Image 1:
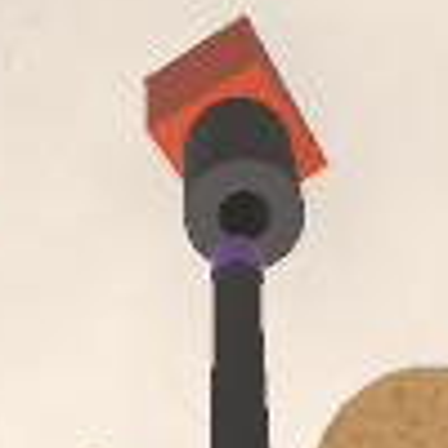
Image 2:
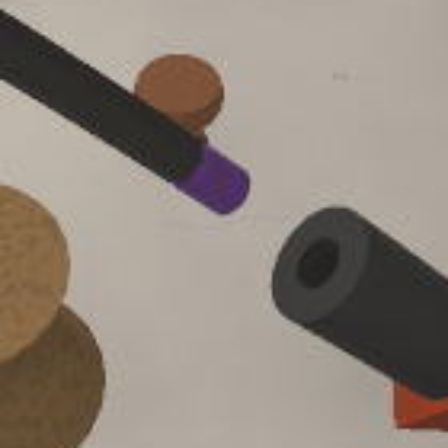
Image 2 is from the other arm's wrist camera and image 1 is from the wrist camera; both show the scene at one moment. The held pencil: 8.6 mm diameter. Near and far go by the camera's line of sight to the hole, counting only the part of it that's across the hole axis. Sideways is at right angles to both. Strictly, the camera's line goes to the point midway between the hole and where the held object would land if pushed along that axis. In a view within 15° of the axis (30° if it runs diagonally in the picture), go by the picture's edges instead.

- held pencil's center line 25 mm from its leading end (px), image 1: (238, 313)
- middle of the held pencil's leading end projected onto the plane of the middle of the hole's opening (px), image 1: (233, 209)
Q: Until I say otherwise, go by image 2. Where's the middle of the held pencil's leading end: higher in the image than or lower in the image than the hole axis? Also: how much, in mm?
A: higher, 2.3 mm
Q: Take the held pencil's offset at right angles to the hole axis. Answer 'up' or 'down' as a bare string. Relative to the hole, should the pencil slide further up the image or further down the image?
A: down
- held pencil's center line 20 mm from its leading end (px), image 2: (145, 135)
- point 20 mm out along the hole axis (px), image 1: (248, 257)
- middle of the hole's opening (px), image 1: (244, 216)
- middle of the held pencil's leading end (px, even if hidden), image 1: (237, 256)
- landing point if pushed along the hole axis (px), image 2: (327, 253)
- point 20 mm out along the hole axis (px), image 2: (238, 213)
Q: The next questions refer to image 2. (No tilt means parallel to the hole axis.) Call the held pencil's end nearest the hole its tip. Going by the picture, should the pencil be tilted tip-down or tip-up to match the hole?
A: tip-up
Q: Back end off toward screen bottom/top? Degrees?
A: Toward screen top, 2°
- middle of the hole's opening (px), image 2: (317, 263)
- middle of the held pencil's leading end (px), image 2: (234, 194)
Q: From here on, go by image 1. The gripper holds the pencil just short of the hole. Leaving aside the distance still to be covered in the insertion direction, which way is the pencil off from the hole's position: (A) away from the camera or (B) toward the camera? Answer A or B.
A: B
